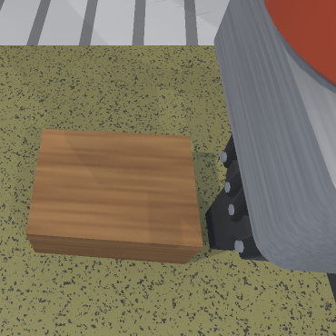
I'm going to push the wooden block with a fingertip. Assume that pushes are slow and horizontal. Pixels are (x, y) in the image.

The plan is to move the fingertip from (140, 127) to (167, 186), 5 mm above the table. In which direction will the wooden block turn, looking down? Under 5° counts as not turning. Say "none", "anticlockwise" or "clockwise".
clockwise
